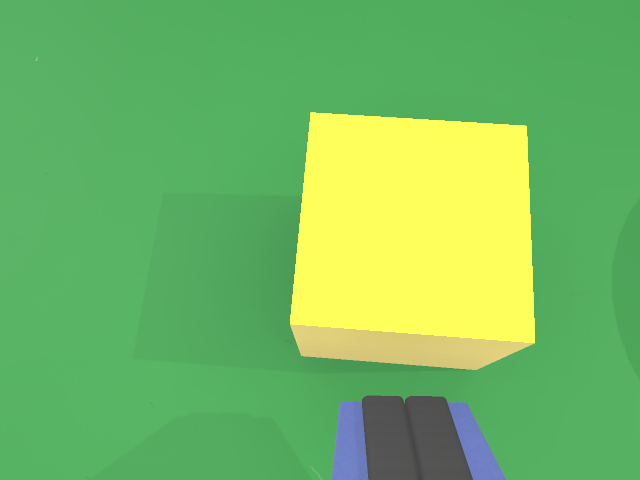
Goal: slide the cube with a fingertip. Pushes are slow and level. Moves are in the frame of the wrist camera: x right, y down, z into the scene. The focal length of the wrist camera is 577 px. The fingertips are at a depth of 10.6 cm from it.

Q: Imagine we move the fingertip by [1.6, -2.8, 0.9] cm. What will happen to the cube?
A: It slides, and turns counterclockwise by about 20° (seen from above).

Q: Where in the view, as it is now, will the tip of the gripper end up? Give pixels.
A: [472, 298]

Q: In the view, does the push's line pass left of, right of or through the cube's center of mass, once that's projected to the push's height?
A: Right of it
